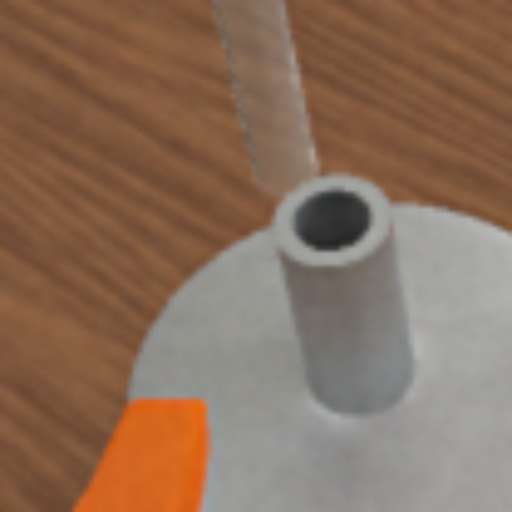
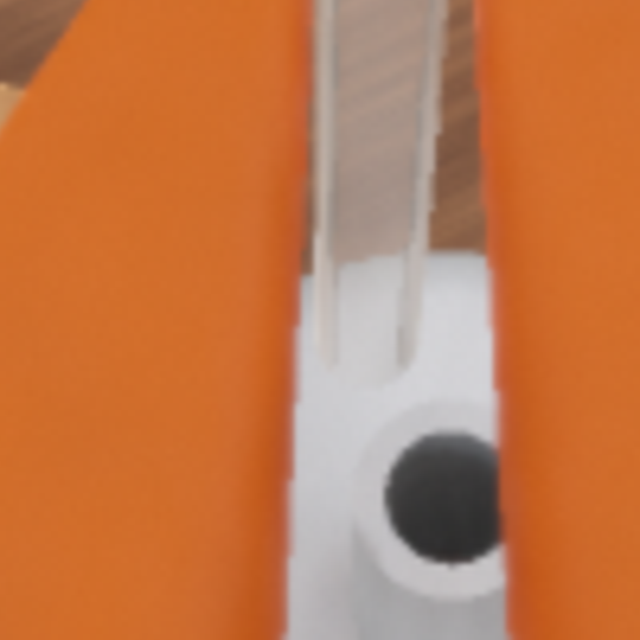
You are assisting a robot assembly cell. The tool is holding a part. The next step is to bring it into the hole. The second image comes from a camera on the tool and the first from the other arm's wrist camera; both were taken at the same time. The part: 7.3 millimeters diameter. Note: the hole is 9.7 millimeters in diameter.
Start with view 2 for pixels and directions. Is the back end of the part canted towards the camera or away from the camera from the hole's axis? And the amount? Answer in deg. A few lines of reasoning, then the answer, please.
Lower end at [366, 335]
30 mm back along its center line: [375, 161]
If it were straight, that would be at [366, 164]
The difference has a component of 2.7 px away from the camera
At about 15.45 px/mm, that's 2.7 / 15.45 = 0.2 mm
Its back end leans asin(0.2 / 30) = 0° that way
Answer: 0°
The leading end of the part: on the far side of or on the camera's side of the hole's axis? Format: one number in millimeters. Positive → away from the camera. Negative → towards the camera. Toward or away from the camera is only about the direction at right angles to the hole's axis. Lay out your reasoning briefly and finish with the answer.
View 2: lower end at [366, 335], hole at [451, 497]
View 1: lower end at [285, 172], hole at [332, 220]
Let g be the gap along the axis, d the offset away from view 2's camera, and s the offset to the right in view 2
s ≈ -6.3 mm
In view 2 it looks 10.1 mm out along the axis: 0.29 g + 0.95 d + 0.04 s = 10.1
In view 1 it looks 6.3 mm out along the axis: 0.65 g - 0.13 d + 0.75 s = 6.3
Solving: g = 18.0 mm, d = 5.4 mm
Answer: +5.4
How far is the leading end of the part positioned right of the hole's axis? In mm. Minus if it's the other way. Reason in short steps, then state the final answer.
Lower end at [366, 335], hole at [451, 497]
Gap along the axis ≈ 18.0 mm
Pushed straight in, it lands at [366, 421]
Its miss has a component of 86.7 px left
Scale that way ≈ 13.72 px/mm
Offset = 86.7 / 13.72 = 6.3 mm
Answer: -6.3
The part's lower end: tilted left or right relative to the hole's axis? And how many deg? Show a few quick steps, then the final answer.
Lower end at [366, 335]
30 mm back along its center line: [375, 161]
If it were straight, that would be at [366, 164]
The difference has a component of 8.1 px right
At about 16.31 px/mm, that's 8.1 / 16.31 = 0.5 mm
Its back end leans asin(0.5 / 30) = 1° that way, so its lower end points left
Answer: 1° left
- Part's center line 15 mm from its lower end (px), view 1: [265, 79]
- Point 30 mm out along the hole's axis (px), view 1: [299, 47]
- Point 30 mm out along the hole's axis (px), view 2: [461, 353]
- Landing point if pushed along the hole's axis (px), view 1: [306, 271]
